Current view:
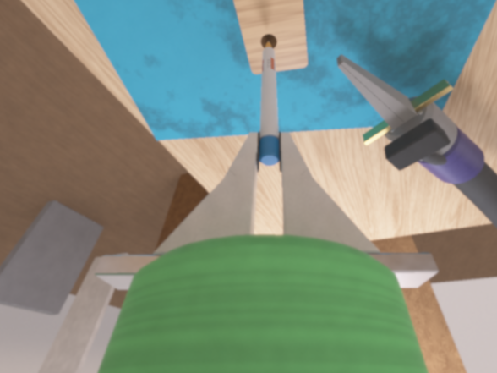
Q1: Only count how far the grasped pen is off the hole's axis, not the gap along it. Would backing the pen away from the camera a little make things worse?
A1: No
